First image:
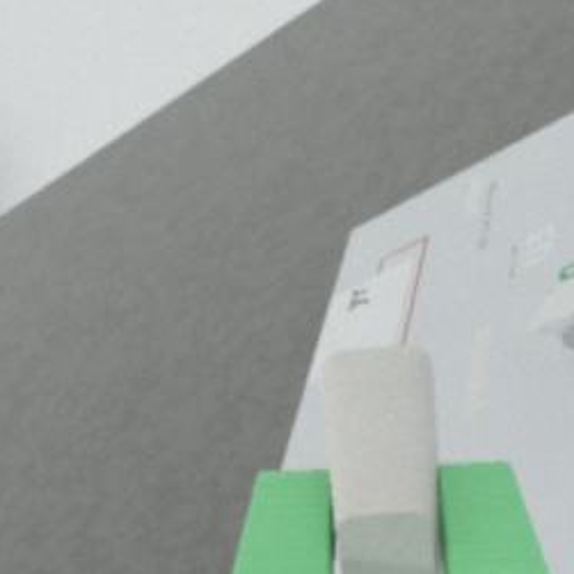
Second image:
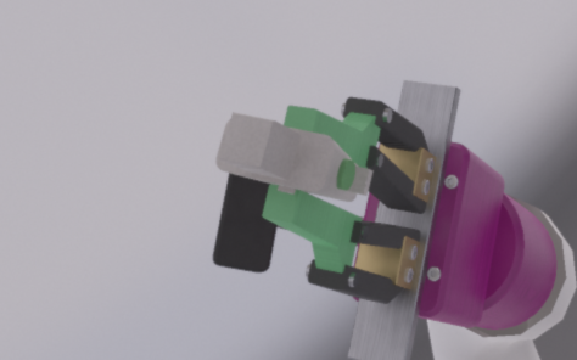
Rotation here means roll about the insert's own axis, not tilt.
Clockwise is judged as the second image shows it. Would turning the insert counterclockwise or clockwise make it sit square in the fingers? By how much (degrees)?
Counterclockwise, 2.6 degrees

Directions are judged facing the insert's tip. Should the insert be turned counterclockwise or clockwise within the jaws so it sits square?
Counterclockwise

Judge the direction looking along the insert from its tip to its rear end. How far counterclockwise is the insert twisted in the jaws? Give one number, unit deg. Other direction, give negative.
-2.6

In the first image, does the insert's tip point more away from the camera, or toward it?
Away
